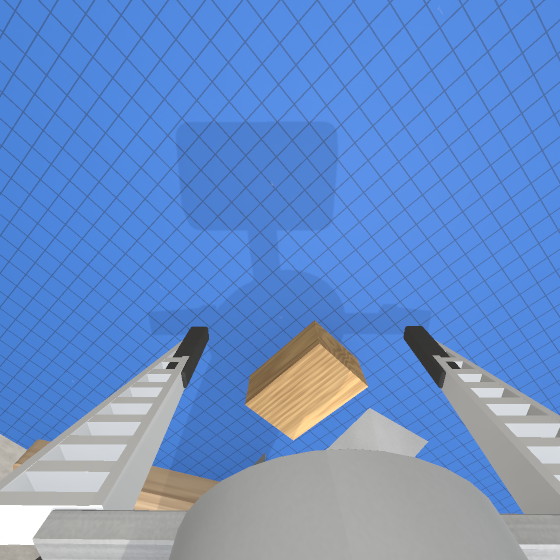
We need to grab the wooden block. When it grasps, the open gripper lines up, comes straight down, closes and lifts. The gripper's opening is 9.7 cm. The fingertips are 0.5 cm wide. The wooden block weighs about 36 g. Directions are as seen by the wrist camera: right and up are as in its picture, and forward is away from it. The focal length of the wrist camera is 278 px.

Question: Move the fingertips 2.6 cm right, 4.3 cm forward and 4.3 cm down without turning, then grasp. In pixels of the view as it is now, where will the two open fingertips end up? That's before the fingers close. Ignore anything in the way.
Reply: (264, 386) and (413, 386)

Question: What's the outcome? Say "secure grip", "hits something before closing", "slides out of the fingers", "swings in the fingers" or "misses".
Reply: hits something before closing
